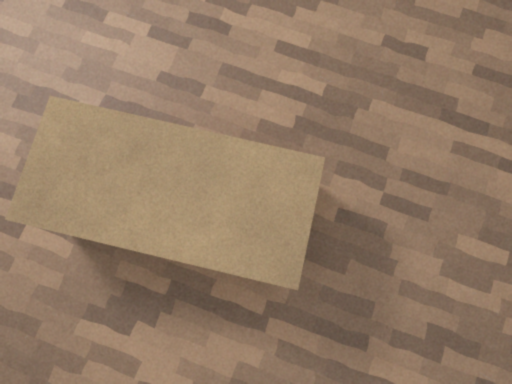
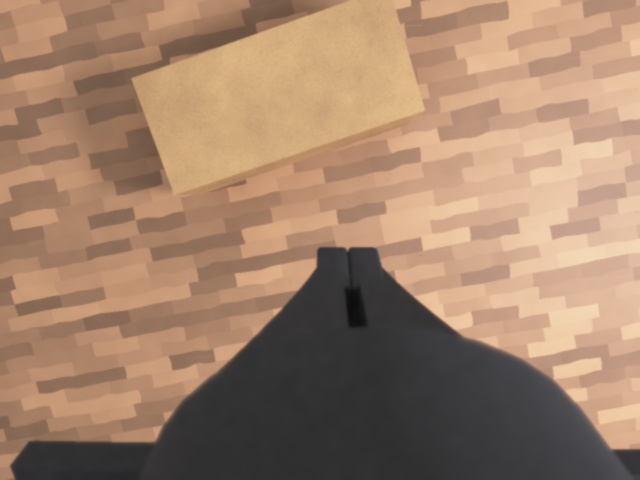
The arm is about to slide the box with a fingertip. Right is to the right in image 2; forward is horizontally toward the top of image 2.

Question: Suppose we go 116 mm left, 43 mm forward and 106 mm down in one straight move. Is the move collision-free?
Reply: Yes
